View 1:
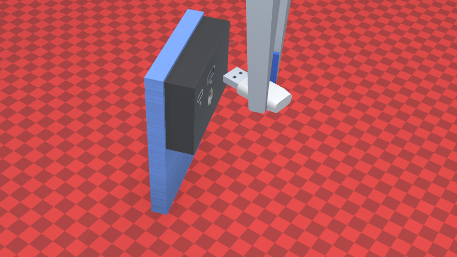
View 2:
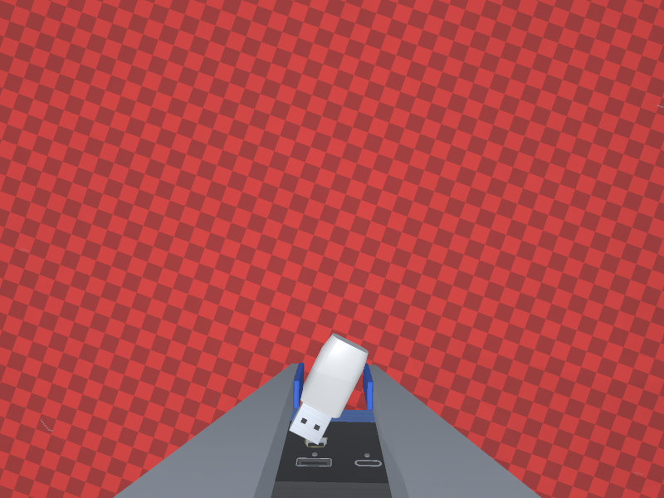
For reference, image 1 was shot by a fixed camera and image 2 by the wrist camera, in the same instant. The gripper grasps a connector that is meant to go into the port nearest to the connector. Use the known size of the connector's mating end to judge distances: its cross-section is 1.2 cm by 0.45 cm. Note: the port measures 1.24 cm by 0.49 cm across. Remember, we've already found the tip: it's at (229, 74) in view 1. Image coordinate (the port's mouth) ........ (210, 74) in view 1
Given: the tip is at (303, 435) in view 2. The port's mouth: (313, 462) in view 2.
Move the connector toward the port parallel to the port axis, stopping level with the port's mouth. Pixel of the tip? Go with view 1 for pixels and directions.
(212, 70)

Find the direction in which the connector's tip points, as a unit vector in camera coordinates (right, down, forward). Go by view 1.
[-0.75, -0.46, 0.48]

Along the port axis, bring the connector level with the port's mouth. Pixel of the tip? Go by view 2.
(303, 462)

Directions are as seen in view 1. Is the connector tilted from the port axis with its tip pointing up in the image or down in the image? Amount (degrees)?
up, 15 degrees

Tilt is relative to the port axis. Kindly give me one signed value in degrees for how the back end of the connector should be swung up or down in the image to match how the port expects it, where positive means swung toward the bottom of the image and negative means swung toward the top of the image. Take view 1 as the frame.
-15°

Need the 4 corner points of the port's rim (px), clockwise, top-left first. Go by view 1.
(214, 65), (213, 72), (207, 84), (207, 77)

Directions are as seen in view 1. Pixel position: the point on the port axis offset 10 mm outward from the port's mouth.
(228, 78)

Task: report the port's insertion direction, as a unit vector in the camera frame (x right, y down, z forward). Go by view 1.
[-0.96, -0.21, 0.18]

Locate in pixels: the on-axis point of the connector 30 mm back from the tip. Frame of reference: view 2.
(340, 363)

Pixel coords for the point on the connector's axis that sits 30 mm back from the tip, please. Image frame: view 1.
(271, 96)

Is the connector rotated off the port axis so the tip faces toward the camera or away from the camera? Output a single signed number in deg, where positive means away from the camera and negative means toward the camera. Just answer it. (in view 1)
21

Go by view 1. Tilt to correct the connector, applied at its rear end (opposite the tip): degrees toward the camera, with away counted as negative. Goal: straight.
-21°

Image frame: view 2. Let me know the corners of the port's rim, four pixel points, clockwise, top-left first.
(297, 458), (330, 458), (330, 465), (296, 465)

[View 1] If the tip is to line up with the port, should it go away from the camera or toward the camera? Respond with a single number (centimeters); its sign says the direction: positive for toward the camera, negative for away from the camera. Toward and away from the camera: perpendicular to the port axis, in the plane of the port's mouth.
0.3

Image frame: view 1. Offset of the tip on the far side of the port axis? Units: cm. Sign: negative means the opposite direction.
0.3
